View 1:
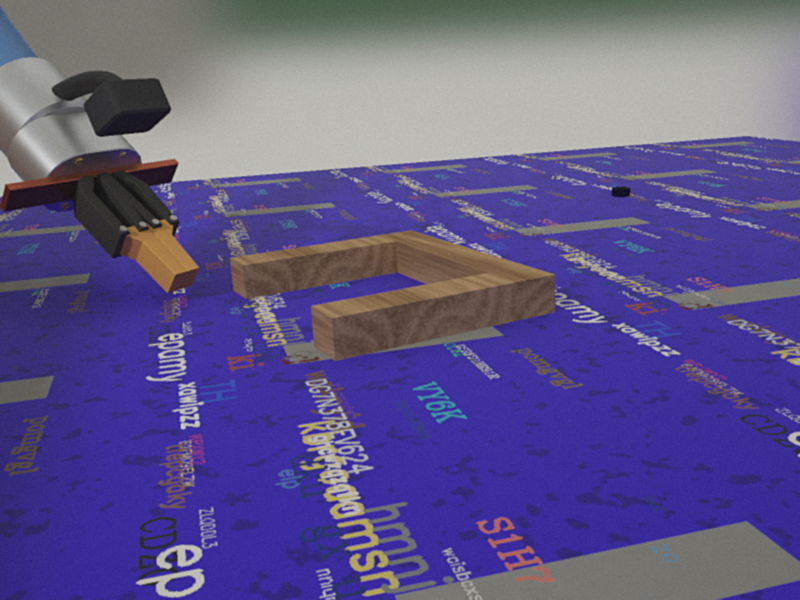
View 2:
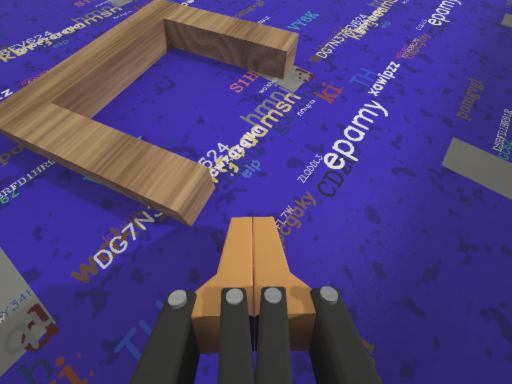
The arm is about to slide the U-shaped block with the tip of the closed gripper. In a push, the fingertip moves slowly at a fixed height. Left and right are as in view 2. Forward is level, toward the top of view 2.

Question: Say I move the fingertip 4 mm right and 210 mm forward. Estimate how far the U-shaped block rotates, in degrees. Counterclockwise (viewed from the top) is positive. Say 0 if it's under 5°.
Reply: 28

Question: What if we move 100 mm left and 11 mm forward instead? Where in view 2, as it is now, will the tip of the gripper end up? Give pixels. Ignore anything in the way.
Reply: [53, 210]

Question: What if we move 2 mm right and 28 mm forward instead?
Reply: [257, 181]

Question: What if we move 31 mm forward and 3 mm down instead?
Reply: [253, 178]
